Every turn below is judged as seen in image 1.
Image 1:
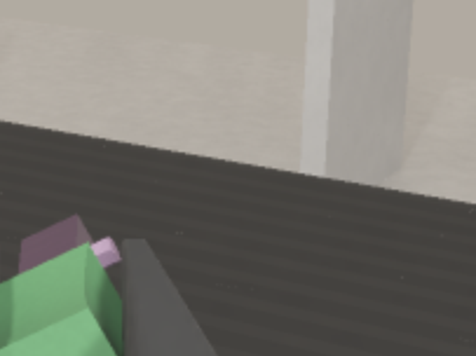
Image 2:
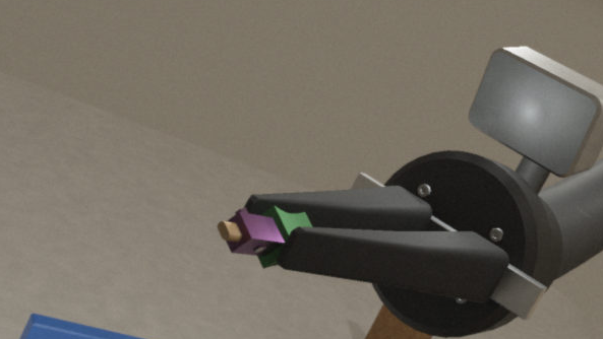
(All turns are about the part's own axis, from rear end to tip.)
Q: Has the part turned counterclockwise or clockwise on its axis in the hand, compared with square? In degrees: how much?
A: 27° counterclockwise
